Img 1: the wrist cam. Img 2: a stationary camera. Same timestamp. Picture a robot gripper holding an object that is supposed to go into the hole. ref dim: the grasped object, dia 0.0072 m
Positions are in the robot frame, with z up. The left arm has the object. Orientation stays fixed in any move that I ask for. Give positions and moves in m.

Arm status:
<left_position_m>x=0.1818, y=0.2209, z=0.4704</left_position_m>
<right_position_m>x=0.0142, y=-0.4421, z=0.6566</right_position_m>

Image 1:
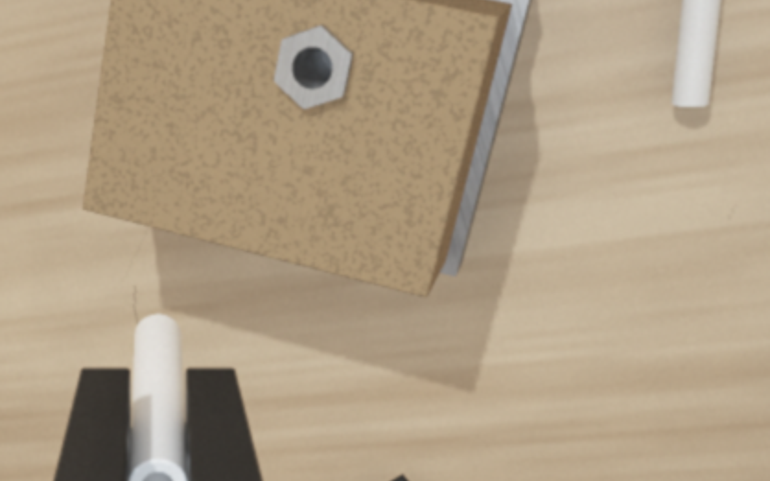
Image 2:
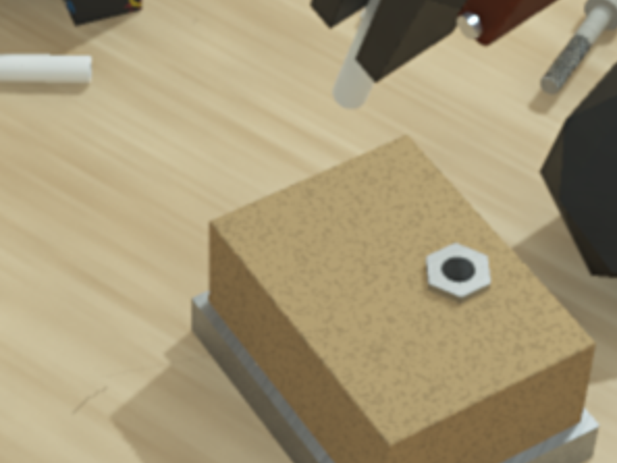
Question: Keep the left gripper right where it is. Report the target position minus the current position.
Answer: x=0.0000, y=0.0000, z=0.0000
